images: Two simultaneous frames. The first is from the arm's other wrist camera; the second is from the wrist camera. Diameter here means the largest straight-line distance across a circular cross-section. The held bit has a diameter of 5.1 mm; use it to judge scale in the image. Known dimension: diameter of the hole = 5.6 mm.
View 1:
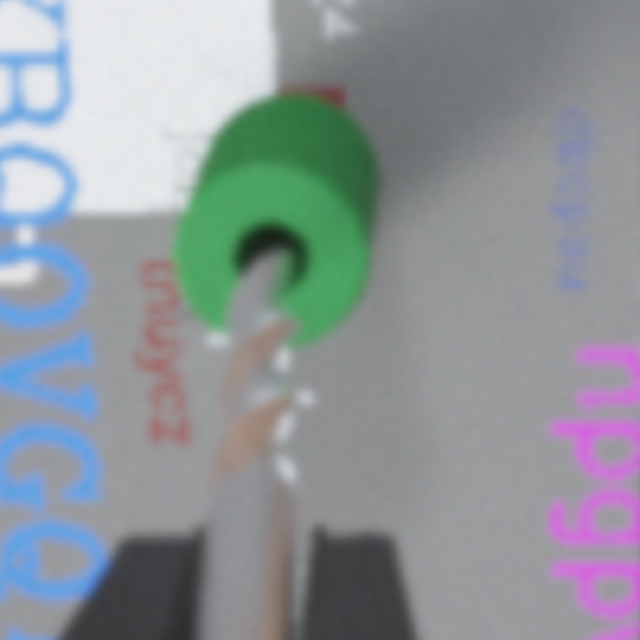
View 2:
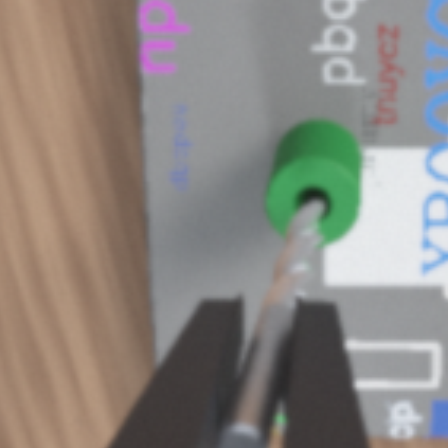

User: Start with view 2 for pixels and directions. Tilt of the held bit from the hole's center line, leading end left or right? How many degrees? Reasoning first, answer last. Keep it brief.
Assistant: Leading end at (311, 215)
50 mm back along its center line: (264, 374)
If it were straight, that would be at (288, 385)
The difference has a component of 25.8 px left
At about 9.49 px/mm, that's 25.8 / 9.49 = 2.7 mm
Its rear end leans asin(2.7 / 50) = 3° that way, so its leading end points right
Answer: right, 3°
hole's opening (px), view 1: (271, 258)
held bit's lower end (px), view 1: (267, 279)
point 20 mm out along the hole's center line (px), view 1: (247, 359)
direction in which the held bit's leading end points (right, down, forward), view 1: [-0.06, -0.39, 0.92]
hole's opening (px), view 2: (312, 204)
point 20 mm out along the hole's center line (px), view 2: (305, 258)
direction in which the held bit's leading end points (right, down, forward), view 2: [0.04, -0.34, 0.94]
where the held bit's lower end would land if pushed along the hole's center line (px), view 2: (312, 204)
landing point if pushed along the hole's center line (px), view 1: (272, 258)
